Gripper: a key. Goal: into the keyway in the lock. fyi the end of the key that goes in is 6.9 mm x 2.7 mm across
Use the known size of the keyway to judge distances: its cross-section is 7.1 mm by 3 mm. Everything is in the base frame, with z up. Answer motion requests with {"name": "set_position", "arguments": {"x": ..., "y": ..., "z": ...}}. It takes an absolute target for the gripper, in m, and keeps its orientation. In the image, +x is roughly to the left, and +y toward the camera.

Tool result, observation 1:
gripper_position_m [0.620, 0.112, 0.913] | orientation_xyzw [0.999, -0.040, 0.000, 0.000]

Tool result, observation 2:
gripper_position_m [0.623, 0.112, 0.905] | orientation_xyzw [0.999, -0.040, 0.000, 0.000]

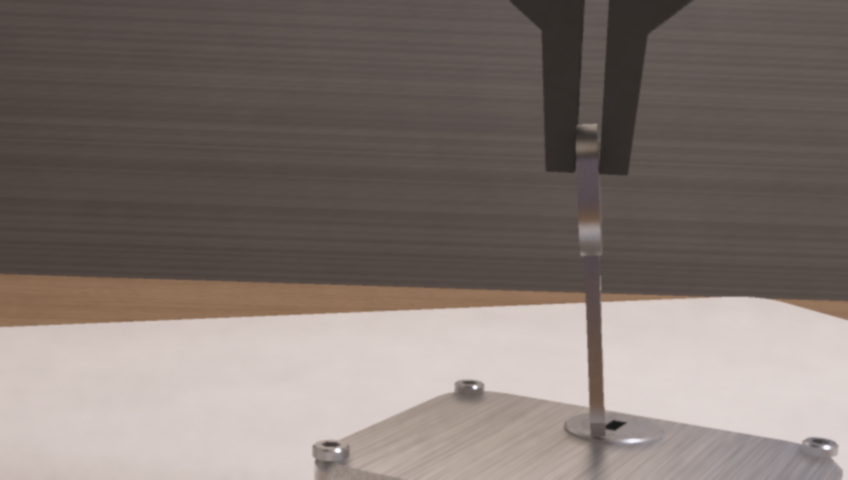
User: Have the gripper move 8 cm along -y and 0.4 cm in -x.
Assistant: {"name": "set_position", "arguments": {"x": 0.619, "y": 0.032, "z": 0.905}}
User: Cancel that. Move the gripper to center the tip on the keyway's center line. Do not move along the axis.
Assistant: {"name": "set_position", "arguments": {"x": 0.619, "y": 0.104, "z": 0.905}}
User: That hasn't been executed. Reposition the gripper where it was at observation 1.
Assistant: {"name": "set_position", "arguments": {"x": 0.620, "y": 0.112, "z": 0.913}}
